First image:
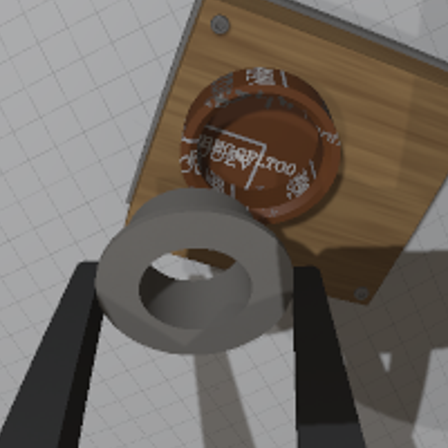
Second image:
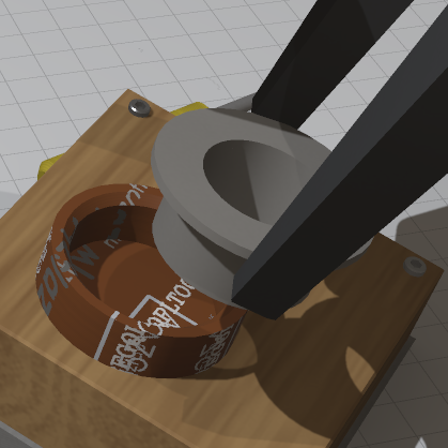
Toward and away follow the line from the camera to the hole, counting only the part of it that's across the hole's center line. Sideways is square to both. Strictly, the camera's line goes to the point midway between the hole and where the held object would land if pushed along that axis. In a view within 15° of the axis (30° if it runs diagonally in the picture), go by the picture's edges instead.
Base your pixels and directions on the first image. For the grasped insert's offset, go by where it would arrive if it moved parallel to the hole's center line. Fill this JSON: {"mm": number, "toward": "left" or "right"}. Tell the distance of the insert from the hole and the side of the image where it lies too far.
{"mm": 16.6, "toward": "left"}
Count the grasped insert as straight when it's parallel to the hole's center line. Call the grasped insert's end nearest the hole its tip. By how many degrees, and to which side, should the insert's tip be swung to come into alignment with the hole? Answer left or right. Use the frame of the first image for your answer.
5 degrees, right
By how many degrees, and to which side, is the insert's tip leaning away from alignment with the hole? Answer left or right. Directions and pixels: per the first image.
5 degrees, left
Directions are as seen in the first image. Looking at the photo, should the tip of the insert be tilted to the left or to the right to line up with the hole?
To the right.
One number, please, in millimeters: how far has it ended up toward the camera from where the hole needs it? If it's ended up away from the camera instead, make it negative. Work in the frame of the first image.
-10.7 mm
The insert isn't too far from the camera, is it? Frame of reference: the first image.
Yes, it is.
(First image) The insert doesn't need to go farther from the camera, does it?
No, it doesn't.
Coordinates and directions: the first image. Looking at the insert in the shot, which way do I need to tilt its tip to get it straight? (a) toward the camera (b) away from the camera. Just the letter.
b
